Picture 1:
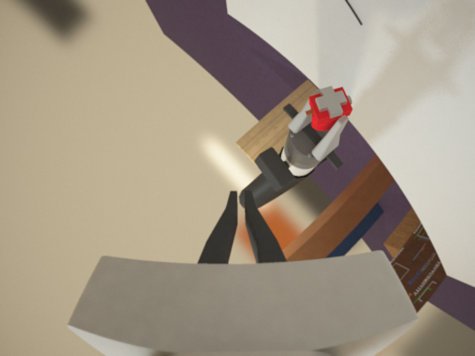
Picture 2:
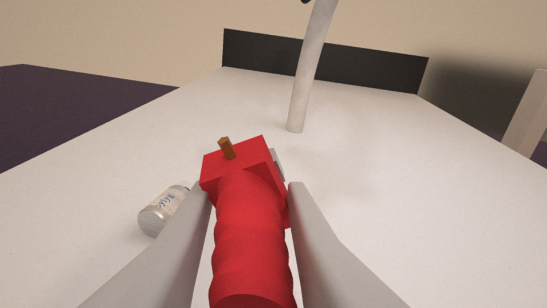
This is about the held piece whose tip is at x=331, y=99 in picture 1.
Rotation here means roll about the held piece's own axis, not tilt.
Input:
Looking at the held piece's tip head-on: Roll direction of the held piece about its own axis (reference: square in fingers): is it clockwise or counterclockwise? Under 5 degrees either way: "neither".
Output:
Clockwise
